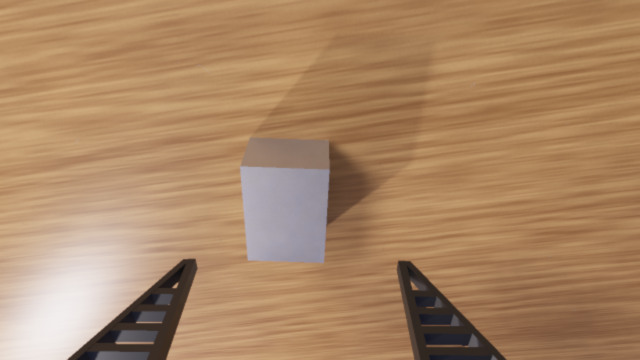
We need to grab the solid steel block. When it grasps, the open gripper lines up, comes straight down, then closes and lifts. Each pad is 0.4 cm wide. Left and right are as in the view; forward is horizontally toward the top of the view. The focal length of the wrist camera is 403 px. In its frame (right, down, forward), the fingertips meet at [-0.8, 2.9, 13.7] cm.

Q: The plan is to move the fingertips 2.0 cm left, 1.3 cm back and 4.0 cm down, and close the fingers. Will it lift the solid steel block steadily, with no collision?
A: Yes.

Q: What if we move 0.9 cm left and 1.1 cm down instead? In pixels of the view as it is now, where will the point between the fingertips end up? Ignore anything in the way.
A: [273, 241]

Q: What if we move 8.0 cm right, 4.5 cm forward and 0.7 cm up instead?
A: [598, 161]
